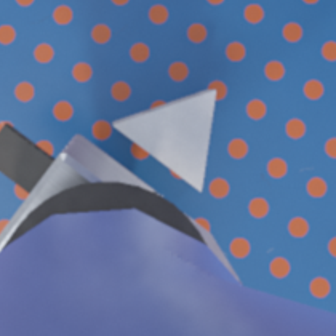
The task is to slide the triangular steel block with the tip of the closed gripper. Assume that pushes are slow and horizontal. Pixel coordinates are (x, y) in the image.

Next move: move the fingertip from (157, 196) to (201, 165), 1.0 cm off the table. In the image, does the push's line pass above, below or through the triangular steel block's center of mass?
Below it

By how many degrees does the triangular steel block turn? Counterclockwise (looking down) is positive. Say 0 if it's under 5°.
40
